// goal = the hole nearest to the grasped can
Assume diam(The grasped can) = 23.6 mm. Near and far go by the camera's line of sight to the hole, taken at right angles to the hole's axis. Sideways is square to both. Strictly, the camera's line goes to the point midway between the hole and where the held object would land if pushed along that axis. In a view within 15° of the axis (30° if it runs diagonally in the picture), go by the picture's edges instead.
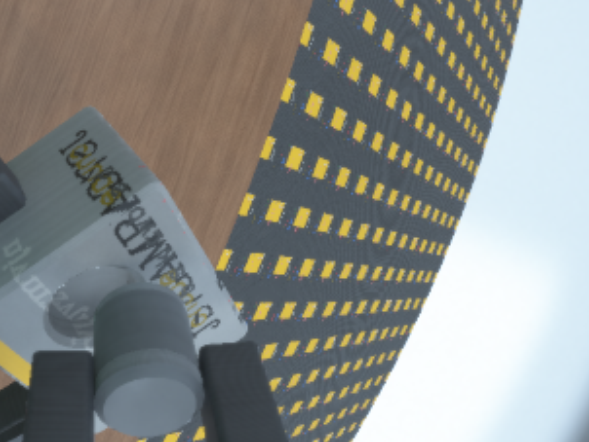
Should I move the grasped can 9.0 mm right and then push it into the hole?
No. That move goes the wrong way. Tilt the grasped can's back end 16 degrees right and 13 degrees farther from the camera, pivoting on its leading end. Move the grasped can 9.0 mm left. Then push it straight in.
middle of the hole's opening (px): (97, 309)
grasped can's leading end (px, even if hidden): (140, 314)
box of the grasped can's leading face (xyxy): [101, 284, 178, 342]
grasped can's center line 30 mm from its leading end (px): (149, 402)
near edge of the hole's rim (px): (79, 279)
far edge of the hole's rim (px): (112, 334)
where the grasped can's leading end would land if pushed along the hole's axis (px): (127, 293)
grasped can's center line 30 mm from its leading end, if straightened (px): (193, 402)
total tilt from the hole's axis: 20 degrees
